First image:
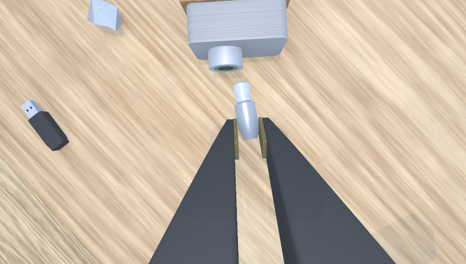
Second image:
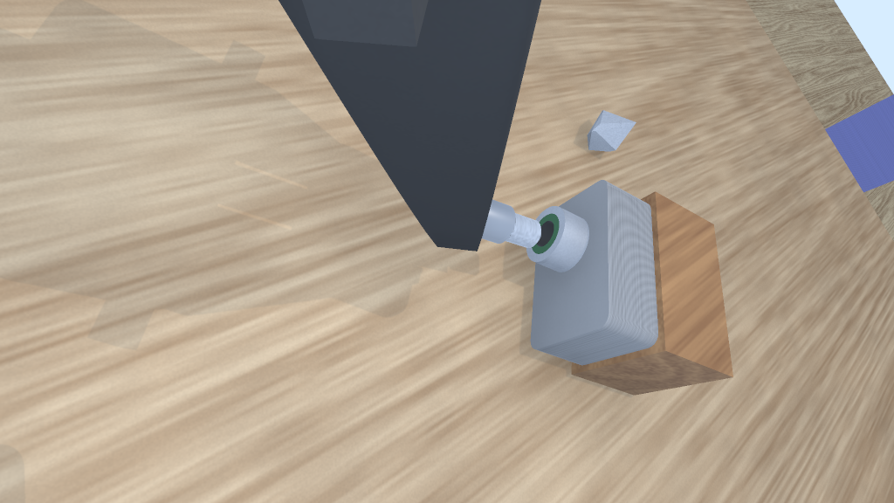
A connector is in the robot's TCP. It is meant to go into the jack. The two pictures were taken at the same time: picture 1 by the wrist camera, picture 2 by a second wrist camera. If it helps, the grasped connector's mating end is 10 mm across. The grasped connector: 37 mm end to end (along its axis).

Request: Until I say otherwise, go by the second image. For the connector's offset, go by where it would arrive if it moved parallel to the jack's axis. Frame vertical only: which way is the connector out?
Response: Toward the bottom

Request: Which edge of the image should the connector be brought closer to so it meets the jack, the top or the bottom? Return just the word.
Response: top

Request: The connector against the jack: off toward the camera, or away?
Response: toward the camera

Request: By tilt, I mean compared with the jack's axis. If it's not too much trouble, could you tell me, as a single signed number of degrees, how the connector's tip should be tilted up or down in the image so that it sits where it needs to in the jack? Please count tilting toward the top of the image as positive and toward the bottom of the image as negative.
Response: -4°

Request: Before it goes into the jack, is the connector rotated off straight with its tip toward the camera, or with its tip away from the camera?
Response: It's rotated with its tip away from the camera.

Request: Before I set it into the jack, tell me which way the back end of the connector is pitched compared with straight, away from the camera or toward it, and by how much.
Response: Toward the camera by 7°

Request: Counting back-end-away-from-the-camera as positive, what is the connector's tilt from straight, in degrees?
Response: -7 degrees
